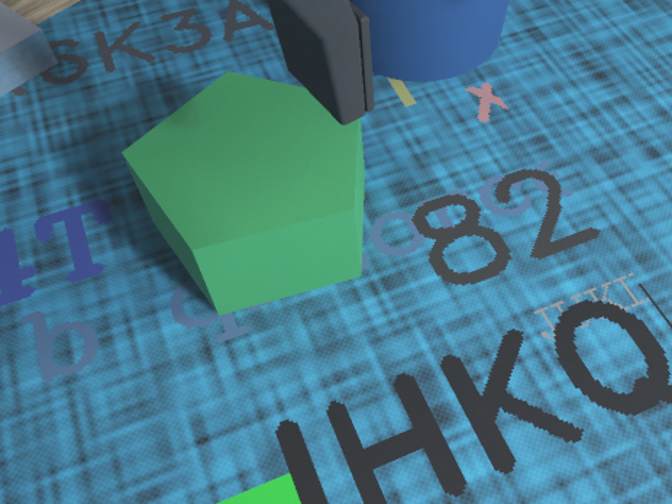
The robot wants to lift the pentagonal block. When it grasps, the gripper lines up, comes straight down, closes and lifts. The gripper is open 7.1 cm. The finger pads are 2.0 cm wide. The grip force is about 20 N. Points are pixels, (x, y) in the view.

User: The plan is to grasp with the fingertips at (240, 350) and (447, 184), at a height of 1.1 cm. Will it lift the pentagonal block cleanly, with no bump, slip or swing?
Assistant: No
